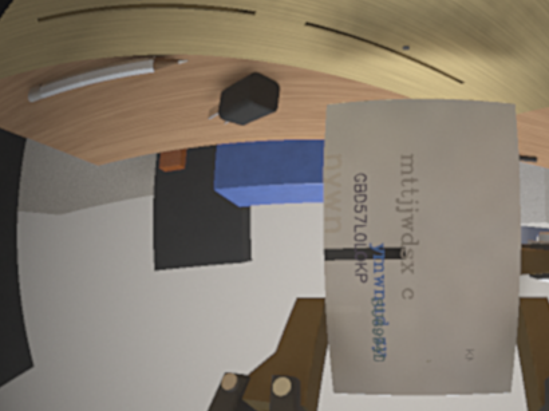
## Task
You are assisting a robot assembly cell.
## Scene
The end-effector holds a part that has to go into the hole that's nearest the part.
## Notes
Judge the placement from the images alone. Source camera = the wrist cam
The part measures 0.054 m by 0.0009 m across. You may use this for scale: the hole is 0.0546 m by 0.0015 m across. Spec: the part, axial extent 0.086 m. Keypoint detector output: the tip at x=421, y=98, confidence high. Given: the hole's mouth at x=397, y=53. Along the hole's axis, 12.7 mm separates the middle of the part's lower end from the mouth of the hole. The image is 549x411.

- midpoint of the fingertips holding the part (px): x=422, y=308
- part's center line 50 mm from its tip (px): x=422, y=273
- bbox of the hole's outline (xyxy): [307, 23, 463, 83]
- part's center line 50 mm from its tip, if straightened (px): x=422, y=273
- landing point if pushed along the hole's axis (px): x=420, y=63

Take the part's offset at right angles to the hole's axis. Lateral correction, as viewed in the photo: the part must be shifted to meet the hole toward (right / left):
Left

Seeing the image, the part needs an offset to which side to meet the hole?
The left

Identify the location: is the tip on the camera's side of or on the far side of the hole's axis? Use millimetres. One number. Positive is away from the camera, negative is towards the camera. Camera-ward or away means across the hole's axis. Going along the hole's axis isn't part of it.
5.7

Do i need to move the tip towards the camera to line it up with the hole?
yes

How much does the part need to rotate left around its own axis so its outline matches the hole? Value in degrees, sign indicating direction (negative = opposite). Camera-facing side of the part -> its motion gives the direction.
-41.6
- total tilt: 0.0°
